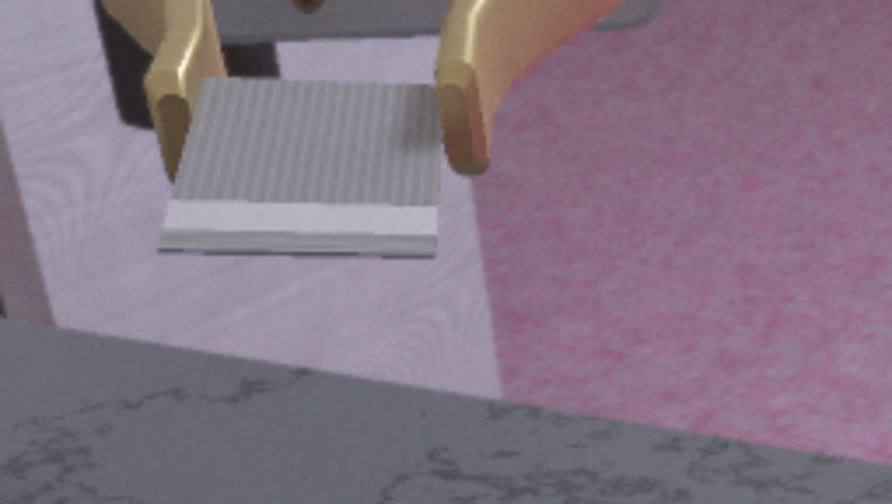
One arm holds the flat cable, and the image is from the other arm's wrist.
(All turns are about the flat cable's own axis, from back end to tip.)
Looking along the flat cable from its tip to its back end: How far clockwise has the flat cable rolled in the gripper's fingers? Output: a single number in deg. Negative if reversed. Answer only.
4

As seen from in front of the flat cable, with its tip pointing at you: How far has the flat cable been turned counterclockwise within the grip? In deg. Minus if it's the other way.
-4

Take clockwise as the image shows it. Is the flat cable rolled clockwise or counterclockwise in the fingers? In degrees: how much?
4° clockwise
